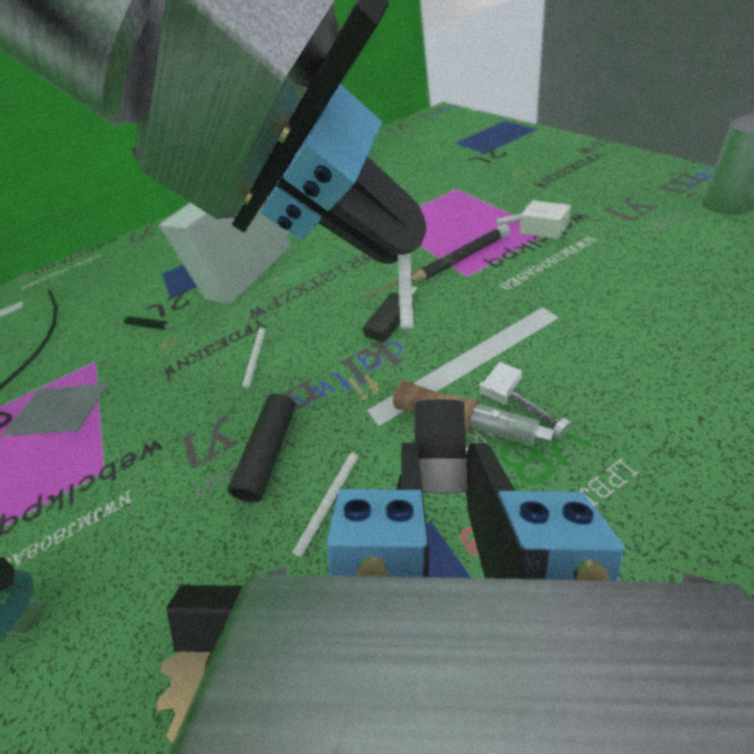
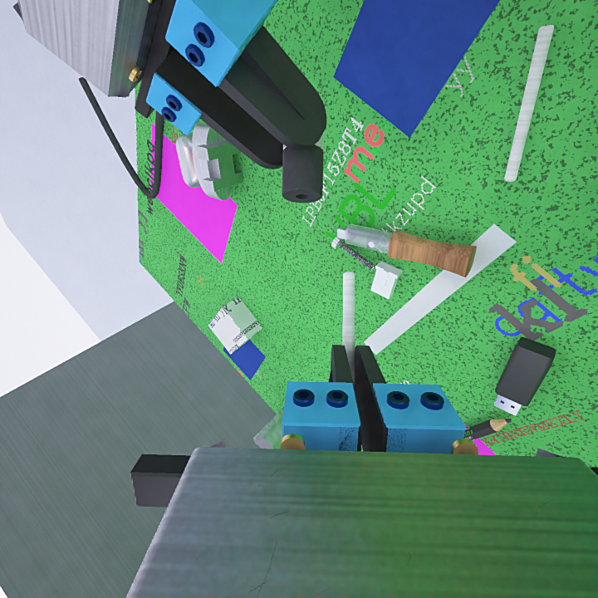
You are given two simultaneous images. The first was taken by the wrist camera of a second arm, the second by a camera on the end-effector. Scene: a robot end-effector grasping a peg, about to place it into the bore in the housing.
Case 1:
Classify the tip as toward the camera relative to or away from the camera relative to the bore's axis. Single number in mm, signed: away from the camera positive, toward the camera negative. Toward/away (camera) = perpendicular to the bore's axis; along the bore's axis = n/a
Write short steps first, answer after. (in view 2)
View 2: tip at (349, 272), bore at (302, 196)
View 1: tip at (406, 328), bore at (439, 402)
Let g be the gap along the axis, d the offset away from view 2's camera, and s the offset to the right in view 2
s ≈ 17.9 mm
In view 2 it looks 26.4 mm out along the axis: 0.94 g + 0.34 d - 0.02 s = 26.4
In view 1 it looks -10.7 mm across the axis (right is positive): 0.73 d - 0.69 s = -10.7
Solving: g = 27.6 mm, d = 2.3 mm
Answer: 2.3
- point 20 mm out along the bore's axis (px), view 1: (437, 338)
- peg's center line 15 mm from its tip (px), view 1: (405, 288)
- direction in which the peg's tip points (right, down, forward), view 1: [0.03, 0.98, -0.19]
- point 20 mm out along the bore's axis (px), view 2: (300, 250)
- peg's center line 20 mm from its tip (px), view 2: (348, 327)
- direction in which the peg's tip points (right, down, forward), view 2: [0.02, -1.00, 0.10]
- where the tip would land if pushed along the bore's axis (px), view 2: (350, 198)
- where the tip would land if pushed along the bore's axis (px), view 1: (407, 407)
